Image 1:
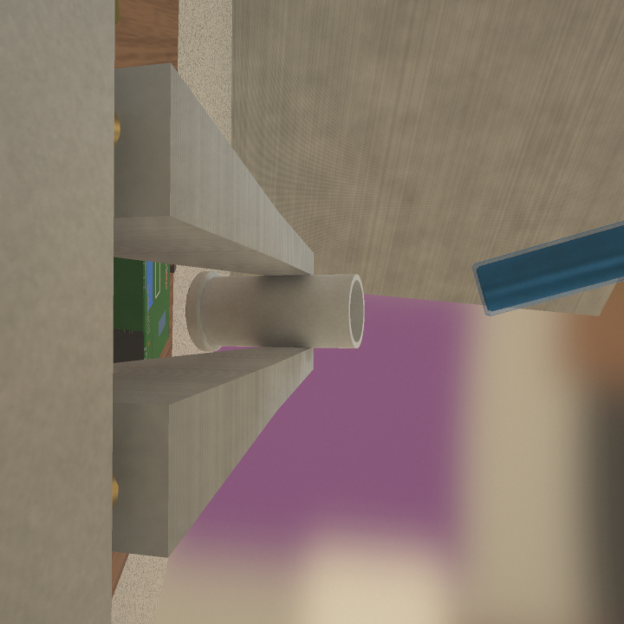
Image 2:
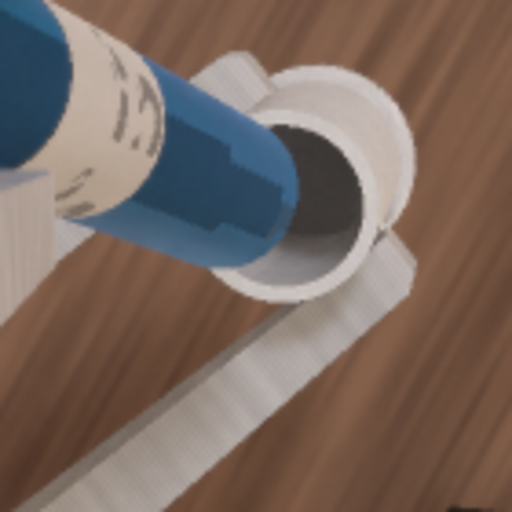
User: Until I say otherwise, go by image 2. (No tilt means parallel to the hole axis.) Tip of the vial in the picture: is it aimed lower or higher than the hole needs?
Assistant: lower
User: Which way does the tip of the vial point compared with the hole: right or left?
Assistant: Right
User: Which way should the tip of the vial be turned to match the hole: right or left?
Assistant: Left
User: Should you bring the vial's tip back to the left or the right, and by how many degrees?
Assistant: The left, 8°
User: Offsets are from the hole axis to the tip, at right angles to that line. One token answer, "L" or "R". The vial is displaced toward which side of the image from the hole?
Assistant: L
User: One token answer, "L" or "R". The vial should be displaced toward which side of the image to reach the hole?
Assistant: R
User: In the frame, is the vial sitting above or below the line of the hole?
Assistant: Above
